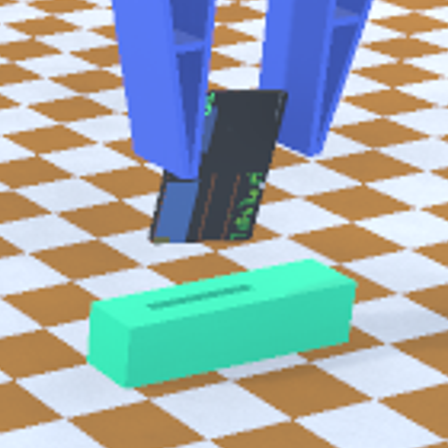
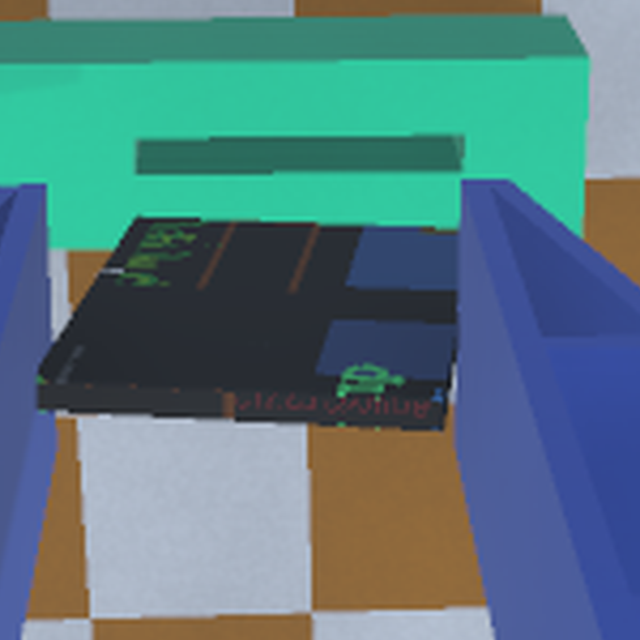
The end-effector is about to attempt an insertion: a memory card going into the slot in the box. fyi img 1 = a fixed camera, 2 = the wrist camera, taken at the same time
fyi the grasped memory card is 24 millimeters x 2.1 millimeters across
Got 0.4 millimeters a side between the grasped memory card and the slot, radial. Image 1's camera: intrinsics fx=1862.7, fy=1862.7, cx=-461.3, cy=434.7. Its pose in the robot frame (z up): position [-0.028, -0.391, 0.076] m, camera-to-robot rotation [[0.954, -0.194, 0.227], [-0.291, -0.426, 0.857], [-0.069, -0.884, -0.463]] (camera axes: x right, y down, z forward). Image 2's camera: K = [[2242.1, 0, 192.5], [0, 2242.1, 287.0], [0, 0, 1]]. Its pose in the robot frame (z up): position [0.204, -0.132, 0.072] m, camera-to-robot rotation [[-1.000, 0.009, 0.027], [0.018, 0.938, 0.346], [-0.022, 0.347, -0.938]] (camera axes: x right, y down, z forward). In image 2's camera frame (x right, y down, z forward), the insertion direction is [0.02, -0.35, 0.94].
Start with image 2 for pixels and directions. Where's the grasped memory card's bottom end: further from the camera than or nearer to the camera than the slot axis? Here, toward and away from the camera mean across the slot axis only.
Further
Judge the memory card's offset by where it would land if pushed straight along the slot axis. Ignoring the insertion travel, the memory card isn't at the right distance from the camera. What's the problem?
It's too far from the camera.
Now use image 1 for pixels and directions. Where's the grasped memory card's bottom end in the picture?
x=199, y=240
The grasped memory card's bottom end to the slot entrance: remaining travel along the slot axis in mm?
11.8 mm
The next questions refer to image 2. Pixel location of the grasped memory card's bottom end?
x=303, y=235
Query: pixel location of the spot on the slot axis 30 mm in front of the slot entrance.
x=309, y=294
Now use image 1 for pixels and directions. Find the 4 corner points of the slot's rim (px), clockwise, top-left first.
x=145, y=304, x=247, y=284, x=256, y=288, x=153, y=309
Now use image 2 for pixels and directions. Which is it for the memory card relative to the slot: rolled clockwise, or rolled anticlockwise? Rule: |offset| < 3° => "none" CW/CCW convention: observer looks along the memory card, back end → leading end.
none
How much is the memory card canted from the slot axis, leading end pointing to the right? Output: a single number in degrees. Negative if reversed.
+8
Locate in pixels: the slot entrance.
x=298, y=155
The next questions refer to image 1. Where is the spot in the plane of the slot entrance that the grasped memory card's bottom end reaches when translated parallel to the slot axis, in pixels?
x=194, y=292
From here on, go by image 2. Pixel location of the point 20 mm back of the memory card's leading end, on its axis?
x=263, y=333
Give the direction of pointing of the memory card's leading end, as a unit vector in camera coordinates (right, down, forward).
[0.17, -0.33, 0.93]
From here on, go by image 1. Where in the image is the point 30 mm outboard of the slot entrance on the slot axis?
x=215, y=161
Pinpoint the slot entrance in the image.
x=200, y=296
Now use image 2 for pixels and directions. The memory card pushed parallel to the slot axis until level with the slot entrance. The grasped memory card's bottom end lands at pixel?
x=299, y=185
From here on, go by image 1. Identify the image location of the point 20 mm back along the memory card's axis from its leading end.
x=222, y=148
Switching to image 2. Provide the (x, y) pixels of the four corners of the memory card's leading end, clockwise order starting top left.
x=136, y=215, x=474, y=227, x=473, y=256, x=137, y=243
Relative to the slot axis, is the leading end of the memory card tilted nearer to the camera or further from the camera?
Further
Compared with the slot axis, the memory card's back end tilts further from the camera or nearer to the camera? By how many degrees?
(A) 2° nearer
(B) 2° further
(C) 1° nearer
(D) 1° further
A
